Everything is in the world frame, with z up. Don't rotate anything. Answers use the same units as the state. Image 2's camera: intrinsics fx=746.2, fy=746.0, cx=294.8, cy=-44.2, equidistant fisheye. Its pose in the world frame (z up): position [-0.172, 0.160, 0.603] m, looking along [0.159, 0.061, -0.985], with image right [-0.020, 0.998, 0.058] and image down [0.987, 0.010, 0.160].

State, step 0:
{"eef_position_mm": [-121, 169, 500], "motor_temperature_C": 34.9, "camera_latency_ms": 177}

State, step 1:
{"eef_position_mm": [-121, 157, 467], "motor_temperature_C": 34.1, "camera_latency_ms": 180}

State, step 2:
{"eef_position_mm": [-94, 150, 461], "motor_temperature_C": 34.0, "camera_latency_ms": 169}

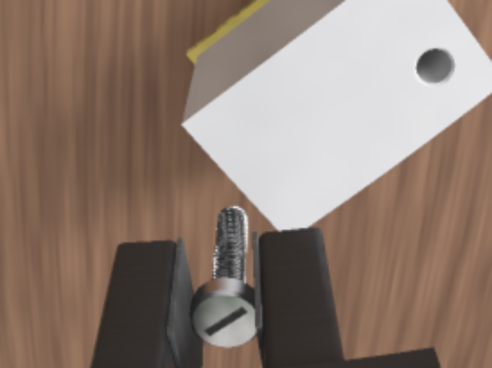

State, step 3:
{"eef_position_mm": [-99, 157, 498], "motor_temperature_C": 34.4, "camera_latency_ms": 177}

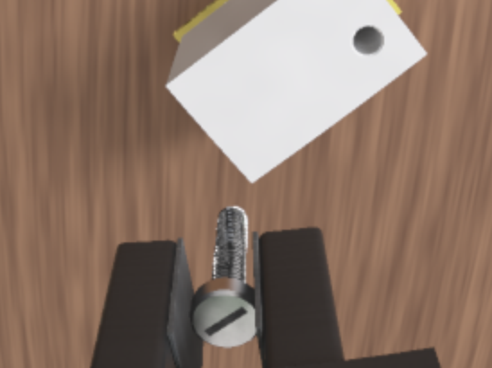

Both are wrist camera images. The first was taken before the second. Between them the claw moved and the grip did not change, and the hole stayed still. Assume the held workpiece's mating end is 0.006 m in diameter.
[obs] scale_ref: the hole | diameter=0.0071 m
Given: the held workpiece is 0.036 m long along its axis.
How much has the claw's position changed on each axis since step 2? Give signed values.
[-5, 7, 37]
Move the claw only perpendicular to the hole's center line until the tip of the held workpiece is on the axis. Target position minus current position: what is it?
[-27, 31, 0]
